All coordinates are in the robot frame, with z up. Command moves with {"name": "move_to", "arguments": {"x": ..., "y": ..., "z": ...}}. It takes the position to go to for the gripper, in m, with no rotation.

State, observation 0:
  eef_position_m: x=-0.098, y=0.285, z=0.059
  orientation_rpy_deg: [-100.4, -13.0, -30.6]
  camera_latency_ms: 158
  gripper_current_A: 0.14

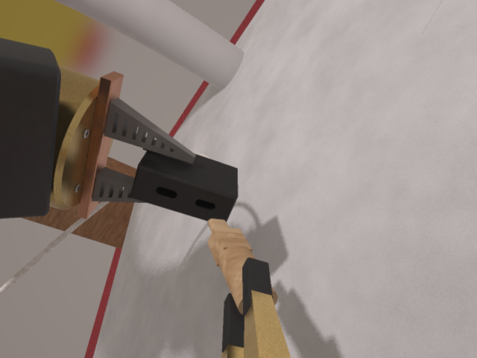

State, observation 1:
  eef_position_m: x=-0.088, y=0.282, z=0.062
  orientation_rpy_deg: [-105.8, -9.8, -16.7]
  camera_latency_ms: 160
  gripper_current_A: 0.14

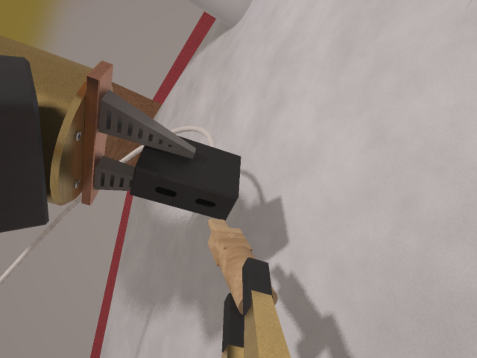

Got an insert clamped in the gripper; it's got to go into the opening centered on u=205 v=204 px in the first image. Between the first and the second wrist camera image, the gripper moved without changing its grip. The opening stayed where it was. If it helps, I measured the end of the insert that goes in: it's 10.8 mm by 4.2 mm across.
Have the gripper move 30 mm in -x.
{"name": "move_to", "arguments": {"x": -0.118, "y": 0.282, "z": 0.062}}

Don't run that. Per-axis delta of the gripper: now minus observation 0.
x=0.010, y=-0.003, z=0.003

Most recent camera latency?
160 ms
